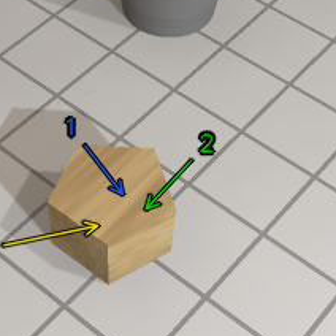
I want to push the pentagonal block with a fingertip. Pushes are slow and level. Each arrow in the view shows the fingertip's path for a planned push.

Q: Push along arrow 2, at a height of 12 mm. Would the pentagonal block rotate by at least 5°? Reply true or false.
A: true
